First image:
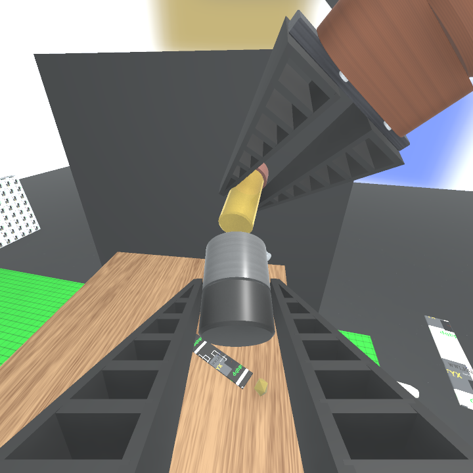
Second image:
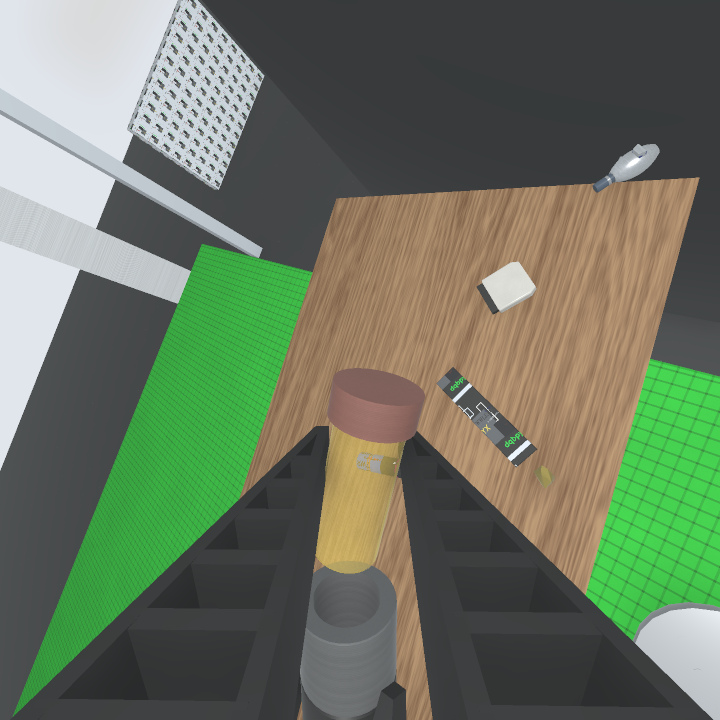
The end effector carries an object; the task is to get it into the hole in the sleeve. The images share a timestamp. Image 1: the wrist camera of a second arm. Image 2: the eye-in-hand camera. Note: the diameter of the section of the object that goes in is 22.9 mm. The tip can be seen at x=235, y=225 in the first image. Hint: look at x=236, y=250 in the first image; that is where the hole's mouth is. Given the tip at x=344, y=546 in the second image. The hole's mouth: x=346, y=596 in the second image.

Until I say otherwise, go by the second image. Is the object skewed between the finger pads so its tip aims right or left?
Left
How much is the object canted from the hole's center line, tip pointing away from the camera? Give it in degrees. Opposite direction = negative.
7
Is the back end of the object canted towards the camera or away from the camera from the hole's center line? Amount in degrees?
7° towards
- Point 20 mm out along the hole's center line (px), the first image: x=235, y=225
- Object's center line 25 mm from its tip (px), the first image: x=242, y=200
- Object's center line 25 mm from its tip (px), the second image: x=357, y=486
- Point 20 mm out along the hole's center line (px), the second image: x=345, y=546
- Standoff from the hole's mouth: 20 mm
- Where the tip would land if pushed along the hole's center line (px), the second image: x=345, y=596
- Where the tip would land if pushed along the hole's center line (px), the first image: x=235, y=250
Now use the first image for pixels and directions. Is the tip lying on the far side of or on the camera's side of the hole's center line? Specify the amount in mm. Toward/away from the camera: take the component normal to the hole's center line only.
0 mm
